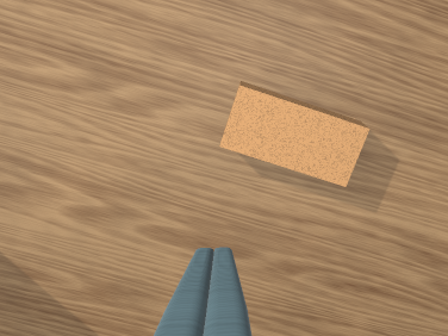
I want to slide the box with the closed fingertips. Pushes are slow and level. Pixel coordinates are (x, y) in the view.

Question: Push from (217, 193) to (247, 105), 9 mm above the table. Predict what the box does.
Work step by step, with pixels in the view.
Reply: In the view, it goes mostly up.
The center of mass is at (292, 133).
The push's line passes left of the center of mass.
Pushing up, left of the center of mass, turns it clockwise.
Answer: It slides, and turns clockwise by about 30° (seen from above).
